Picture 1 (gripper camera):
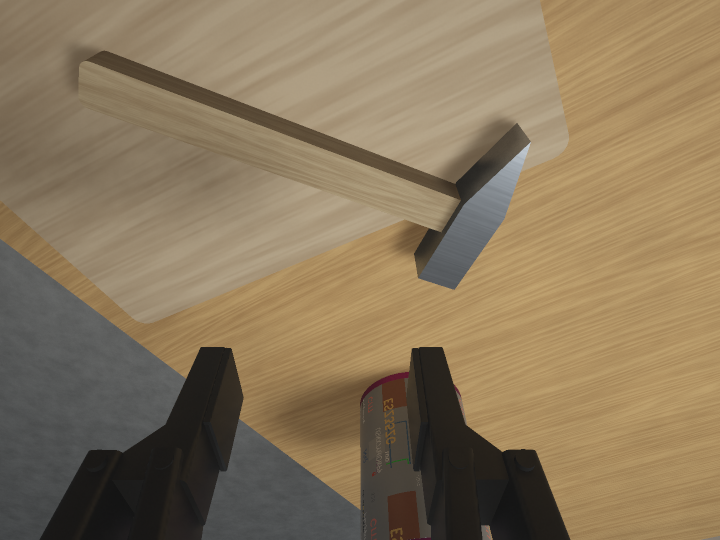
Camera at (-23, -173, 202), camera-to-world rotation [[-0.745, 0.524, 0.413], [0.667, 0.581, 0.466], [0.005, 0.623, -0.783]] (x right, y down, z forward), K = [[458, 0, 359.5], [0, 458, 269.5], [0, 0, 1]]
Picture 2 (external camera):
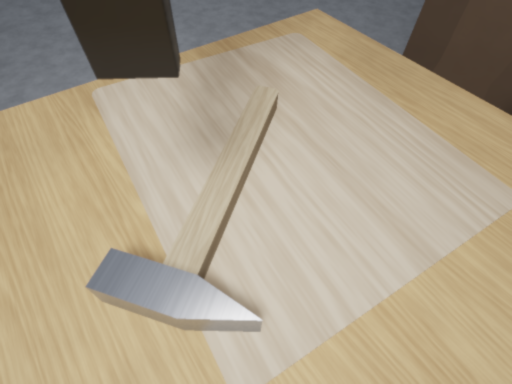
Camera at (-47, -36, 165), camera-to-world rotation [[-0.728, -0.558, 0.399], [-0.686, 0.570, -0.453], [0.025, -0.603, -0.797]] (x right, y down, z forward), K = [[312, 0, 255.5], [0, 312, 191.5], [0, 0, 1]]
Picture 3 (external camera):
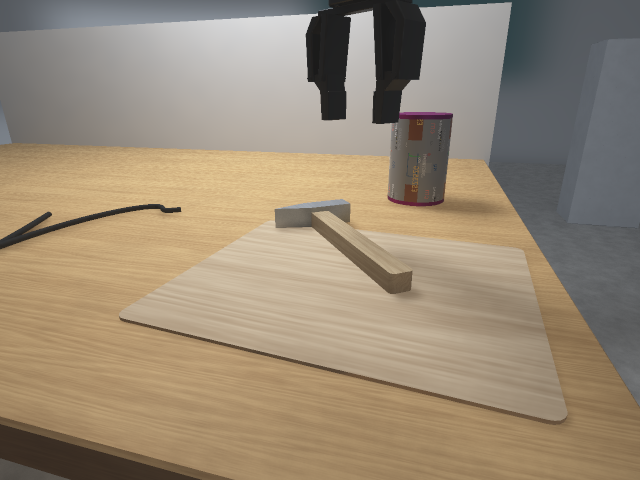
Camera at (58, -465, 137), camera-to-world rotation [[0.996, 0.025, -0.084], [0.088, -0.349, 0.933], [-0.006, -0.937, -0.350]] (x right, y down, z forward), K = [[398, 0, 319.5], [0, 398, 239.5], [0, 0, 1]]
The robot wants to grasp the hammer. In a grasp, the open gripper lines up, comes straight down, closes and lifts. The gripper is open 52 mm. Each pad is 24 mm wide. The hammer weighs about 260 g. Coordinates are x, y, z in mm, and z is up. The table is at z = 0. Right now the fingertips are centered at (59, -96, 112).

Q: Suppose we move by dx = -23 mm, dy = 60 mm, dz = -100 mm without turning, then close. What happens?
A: It's held firmly, and lifts cleanly.

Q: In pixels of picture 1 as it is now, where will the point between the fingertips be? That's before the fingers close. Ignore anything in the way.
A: (448, 255)

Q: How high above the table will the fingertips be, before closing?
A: 12 mm

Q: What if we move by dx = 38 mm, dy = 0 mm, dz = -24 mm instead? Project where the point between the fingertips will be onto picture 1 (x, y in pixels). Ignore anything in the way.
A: (255, 365)
